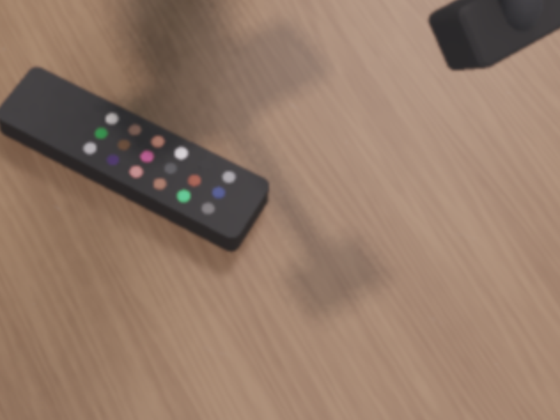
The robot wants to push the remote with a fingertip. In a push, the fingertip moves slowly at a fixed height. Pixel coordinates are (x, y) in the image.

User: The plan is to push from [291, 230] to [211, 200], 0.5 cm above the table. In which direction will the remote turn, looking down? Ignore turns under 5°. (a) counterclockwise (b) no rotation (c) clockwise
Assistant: b
